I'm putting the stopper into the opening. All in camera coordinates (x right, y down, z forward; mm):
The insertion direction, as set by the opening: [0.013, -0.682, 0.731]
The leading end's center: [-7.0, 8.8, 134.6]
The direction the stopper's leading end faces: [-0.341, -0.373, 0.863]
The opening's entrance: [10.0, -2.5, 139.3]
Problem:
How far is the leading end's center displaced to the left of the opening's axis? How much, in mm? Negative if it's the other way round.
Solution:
16.9
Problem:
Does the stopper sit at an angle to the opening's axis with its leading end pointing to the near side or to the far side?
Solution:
Far side
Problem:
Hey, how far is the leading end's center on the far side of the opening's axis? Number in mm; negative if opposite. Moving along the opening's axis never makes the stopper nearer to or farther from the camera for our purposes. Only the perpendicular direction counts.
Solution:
5.0
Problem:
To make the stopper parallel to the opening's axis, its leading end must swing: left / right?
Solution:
Right
